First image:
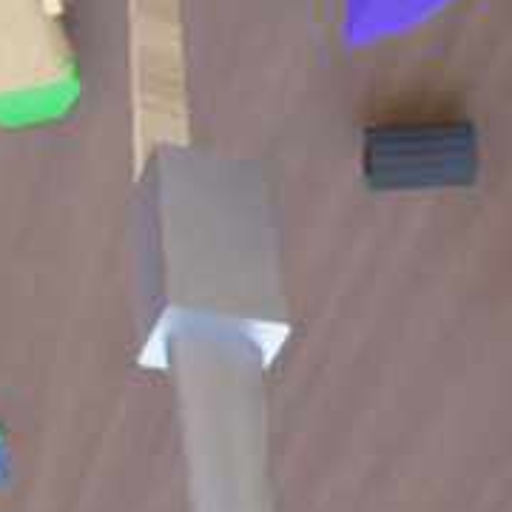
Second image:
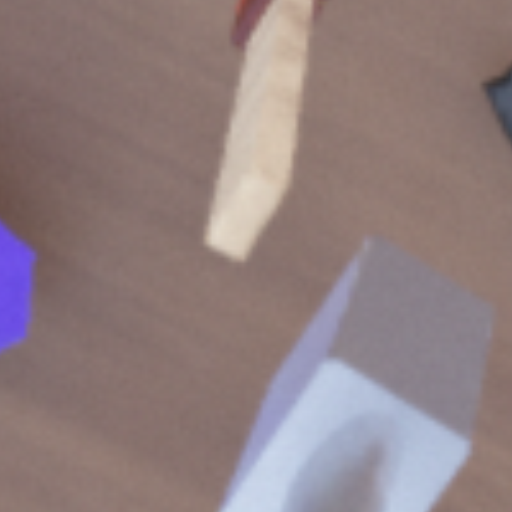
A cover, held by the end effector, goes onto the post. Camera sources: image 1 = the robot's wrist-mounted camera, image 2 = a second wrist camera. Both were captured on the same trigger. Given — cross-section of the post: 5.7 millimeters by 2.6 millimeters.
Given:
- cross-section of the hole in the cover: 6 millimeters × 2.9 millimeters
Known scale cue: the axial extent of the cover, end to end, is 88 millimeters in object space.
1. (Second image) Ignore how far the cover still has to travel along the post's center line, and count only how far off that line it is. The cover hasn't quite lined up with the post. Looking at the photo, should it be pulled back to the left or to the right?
It should be pulled back to the left.
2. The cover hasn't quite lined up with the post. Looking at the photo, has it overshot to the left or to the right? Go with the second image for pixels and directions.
It has overshot to the right.
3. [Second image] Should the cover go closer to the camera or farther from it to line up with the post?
Closer
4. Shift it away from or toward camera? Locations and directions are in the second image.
Toward
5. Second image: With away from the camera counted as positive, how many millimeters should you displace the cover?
-4 mm
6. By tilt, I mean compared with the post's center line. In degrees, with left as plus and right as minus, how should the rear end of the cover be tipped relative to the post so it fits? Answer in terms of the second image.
-6°
